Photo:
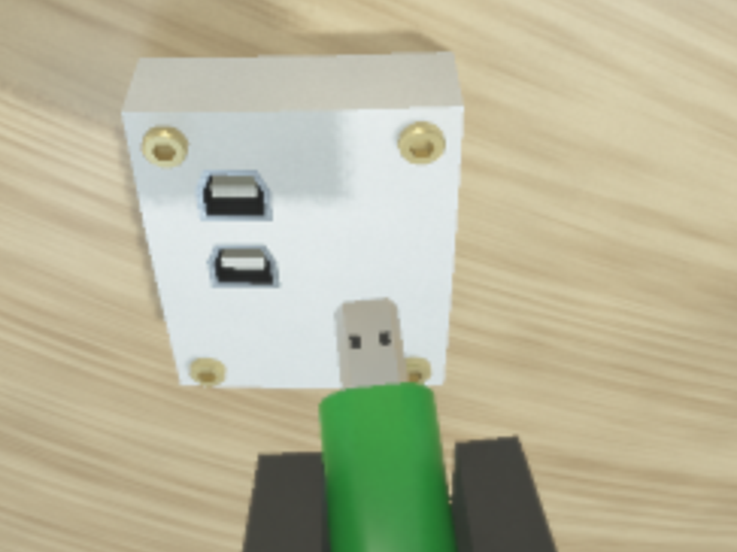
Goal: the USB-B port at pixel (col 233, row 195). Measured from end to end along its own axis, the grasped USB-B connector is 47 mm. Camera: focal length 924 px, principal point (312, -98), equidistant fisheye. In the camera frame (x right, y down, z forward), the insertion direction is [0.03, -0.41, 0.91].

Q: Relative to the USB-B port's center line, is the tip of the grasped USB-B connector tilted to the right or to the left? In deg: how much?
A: Left, 7°
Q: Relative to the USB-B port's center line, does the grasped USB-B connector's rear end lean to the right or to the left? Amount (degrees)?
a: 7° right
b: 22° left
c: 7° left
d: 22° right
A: a
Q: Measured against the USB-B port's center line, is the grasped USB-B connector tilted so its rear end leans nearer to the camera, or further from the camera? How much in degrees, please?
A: Further, 16°
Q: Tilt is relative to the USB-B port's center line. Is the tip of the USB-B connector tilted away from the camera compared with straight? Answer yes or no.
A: no
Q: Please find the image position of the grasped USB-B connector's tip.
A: (365, 309)
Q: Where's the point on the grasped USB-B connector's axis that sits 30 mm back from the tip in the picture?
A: (392, 540)
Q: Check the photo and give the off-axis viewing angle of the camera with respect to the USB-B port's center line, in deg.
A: 43°
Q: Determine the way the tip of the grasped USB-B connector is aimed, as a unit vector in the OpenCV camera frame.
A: [-0.07, -0.65, 0.76]
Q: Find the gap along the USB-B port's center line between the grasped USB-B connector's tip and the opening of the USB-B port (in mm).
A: 21.0 mm
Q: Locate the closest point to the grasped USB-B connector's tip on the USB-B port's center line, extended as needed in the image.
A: (217, 305)
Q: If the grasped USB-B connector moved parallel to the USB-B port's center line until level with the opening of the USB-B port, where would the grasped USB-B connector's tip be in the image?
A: (363, 199)
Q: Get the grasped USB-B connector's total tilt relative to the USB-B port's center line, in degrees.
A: 17°
